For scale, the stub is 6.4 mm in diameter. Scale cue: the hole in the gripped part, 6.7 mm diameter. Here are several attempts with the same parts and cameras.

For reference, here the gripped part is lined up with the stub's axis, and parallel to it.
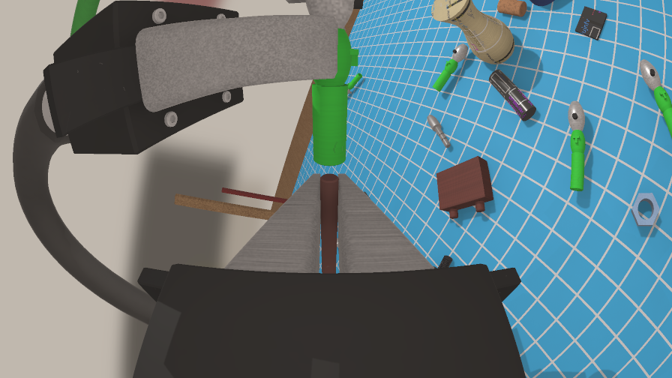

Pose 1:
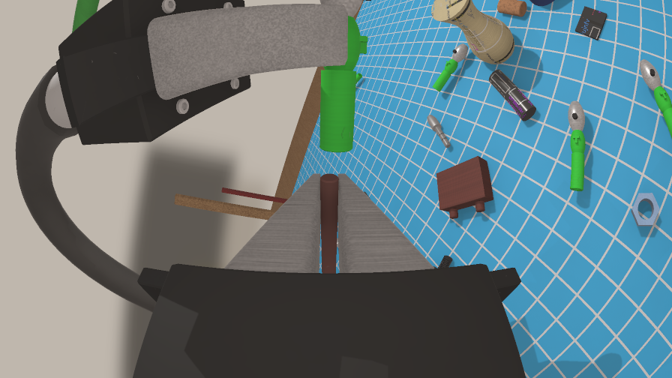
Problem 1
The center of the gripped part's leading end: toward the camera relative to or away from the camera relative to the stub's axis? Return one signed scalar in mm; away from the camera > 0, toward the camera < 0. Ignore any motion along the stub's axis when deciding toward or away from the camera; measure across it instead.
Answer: -0.4

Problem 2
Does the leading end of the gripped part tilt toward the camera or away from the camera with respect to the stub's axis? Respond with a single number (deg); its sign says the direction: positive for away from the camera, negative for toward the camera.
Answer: -6

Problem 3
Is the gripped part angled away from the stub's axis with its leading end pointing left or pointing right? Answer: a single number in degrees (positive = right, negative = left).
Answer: -1
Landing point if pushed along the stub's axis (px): [335, 177]
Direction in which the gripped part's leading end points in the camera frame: [-0.03, 0.90, 0.44]
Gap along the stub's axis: 10.8 mm

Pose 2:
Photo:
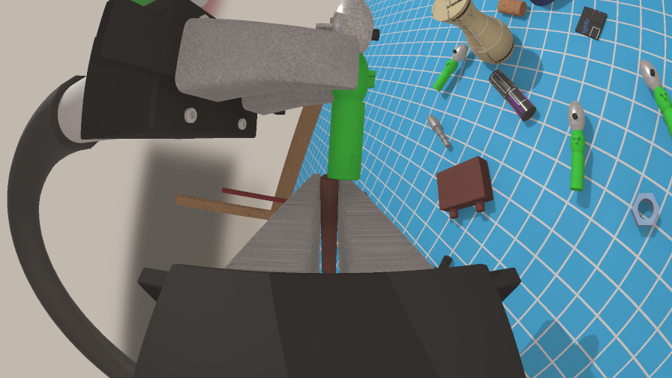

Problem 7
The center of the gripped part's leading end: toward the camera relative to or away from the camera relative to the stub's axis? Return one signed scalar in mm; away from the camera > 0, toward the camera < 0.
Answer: -4.5

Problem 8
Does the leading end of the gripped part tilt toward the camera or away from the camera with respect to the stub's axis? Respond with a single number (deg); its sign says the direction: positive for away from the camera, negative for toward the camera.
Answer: -22

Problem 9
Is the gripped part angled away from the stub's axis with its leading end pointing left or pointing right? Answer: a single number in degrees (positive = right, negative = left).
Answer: -3
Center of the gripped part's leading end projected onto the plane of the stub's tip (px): [343, 183]
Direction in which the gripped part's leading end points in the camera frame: [-0.06, 0.98, 0.18]
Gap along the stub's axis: 2.0 mm

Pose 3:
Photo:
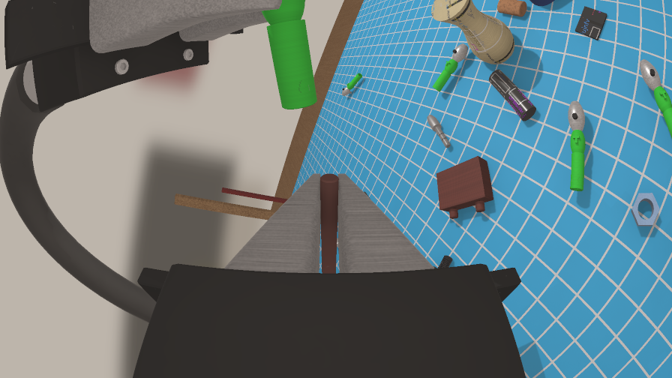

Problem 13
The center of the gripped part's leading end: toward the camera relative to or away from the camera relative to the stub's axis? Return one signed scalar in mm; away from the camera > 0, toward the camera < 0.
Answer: -1.0

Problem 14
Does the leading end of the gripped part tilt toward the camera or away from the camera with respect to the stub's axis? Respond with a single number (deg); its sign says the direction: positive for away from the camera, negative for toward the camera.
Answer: 4

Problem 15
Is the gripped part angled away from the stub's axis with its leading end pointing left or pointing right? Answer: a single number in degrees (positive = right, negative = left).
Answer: 8
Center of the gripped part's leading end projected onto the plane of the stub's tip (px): [302, 179]
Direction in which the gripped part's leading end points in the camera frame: [0.12, 0.80, 0.59]
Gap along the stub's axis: 25.5 mm

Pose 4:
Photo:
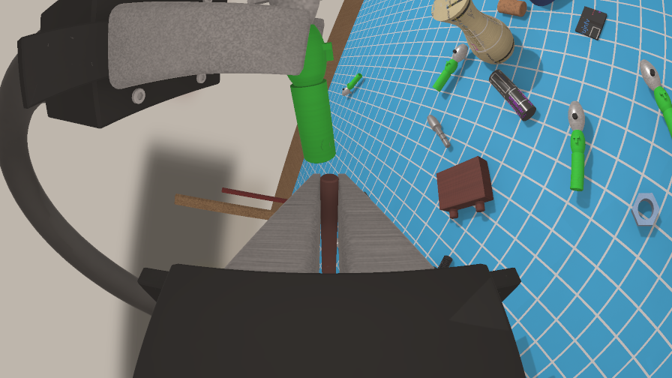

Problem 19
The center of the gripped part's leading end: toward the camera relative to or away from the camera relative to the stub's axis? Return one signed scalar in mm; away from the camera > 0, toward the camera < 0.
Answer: 0.7

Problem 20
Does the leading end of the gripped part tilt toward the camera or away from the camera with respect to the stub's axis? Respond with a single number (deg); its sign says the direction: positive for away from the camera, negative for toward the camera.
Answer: 7

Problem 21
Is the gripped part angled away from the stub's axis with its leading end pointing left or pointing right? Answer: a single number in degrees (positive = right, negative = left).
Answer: 7
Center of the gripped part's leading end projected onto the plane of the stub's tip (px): [320, 176]
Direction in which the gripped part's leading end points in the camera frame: [0.12, 0.78, 0.62]
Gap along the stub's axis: 7.8 mm

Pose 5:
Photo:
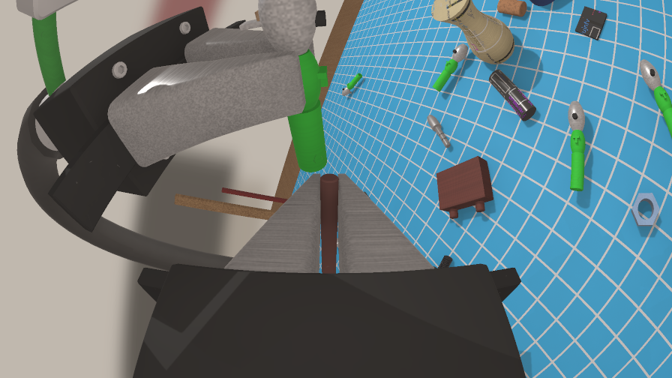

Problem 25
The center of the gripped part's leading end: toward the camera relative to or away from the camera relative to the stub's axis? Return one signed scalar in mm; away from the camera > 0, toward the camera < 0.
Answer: 7.4

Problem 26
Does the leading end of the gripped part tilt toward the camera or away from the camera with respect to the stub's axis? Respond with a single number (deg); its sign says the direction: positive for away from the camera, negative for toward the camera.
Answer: 20

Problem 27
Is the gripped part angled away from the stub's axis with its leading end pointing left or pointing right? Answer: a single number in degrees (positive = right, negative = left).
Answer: 5
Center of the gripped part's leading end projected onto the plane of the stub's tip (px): [312, 168]
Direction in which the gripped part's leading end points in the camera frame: [0.08, 0.62, 0.78]
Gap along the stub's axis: 2.3 mm

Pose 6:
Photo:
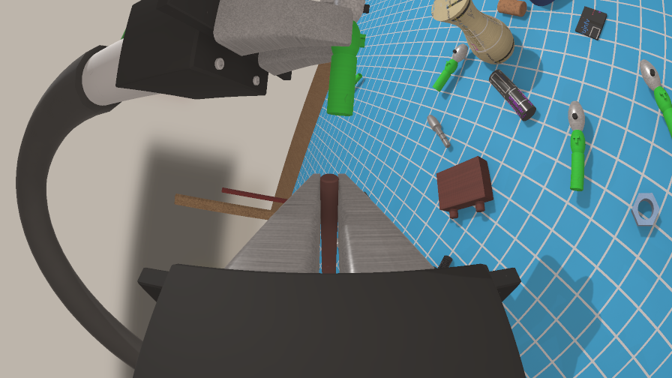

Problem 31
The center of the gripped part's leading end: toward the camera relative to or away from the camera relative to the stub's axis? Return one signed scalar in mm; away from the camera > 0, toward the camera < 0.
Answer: 24.2

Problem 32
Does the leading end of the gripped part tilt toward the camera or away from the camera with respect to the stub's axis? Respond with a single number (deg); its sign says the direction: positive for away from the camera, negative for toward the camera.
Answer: -19

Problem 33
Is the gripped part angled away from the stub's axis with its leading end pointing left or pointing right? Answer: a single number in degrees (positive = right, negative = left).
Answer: -4
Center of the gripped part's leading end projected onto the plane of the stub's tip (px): [338, 151]
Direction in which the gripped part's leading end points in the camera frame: [-0.08, 0.97, 0.22]
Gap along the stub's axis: 16.1 mm

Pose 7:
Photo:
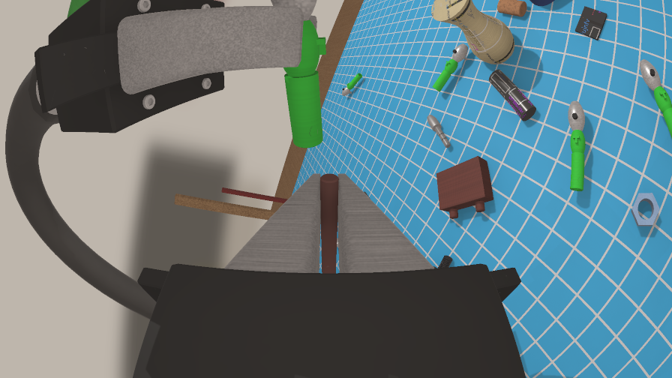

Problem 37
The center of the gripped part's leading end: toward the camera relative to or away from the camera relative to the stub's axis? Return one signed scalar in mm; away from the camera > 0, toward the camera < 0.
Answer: 8.8

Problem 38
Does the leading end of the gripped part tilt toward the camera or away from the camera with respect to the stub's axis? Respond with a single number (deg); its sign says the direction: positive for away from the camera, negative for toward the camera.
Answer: 10

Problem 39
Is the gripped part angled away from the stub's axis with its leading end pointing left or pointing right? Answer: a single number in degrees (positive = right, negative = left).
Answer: 3
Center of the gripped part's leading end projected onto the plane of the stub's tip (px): [309, 166]
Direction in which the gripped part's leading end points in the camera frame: [0.05, 0.74, 0.67]
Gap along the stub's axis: 10.2 mm
